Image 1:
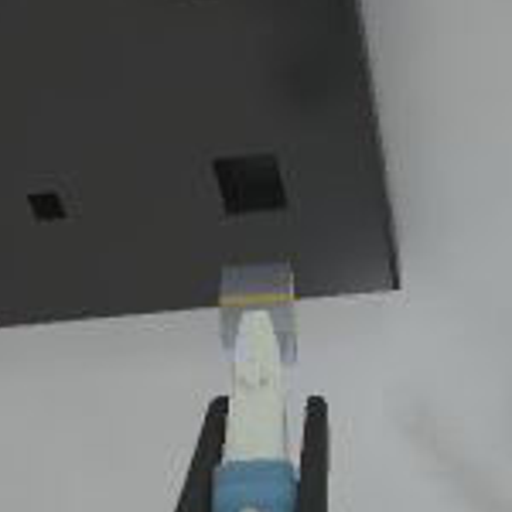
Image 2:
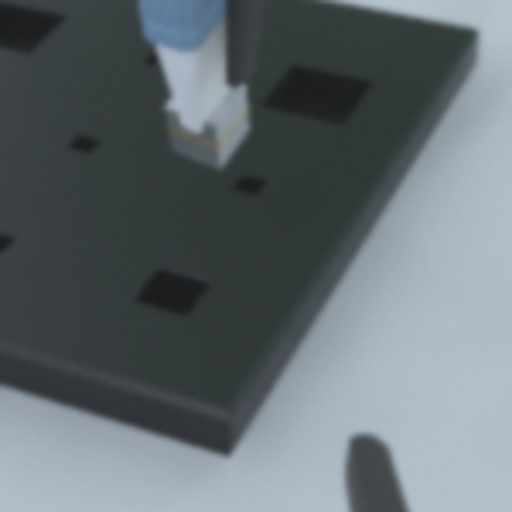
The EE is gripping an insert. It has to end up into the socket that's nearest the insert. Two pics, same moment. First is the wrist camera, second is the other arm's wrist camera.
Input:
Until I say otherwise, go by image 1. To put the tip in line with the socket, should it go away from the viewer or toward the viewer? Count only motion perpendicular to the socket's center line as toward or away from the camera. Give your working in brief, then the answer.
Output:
Image 1: tip at (259, 282), socket at (249, 185)
Image 2: tip at (210, 141), socket at (172, 290)
Let g be the gap along the axis, d the offset away from image 1's camera, and s the offset to the right in image 1
s ≈ 4.4 mm
In image 1 it looks 12.5 mm out along the axis: 0.54 g + 0.84 d - 0.02 s = 12.5
In image 2 it looks 24.0 mm out along the axis: 0.78 g - 0.42 d - 0.46 s = 24.0
Solving: g = 30.8 mm, d = -4.8 mm
Answer: Away
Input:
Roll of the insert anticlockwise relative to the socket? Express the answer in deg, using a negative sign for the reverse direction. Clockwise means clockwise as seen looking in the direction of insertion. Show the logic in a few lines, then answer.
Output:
Across its tip, its midline runs from (228, 284) to (290, 280)
Matched to the socket, that would run from (228, 286) to (290, 278)
So it's rolled about 7° clockwise
Answer: -7
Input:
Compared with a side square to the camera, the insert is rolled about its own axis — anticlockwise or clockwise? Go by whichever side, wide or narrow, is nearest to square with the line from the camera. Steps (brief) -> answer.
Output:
Across its tip, its midline runs from (228, 284) to (290, 280)
Square to the camera, that would run from (227, 282) to (290, 282)
So it's rolled about 6° anticlockwise
Answer: Anticlockwise
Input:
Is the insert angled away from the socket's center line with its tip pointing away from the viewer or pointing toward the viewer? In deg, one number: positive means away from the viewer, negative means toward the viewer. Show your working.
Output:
If it were straight, the insert would be seen about 38° from end-on
It's seen about 54° from end-on
Its tail end leans 54 - 38 = 16° away from the viewer, so its tip points toward the viewer
Answer: -16
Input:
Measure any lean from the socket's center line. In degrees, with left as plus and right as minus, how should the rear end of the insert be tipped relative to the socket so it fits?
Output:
+9°
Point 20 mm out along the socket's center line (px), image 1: (233, 255)
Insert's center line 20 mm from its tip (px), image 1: (259, 410)
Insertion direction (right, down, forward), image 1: [0.01, -0.65, 0.76]
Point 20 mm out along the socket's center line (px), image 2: (171, 195)
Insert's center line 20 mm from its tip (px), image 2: (201, 57)
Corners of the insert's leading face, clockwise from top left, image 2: (201, 113), (247, 131), (220, 169), (173, 150)
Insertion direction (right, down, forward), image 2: [0.05, 0.77, 0.64]
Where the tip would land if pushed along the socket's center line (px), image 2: (208, 291)
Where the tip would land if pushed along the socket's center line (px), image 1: (281, 168)
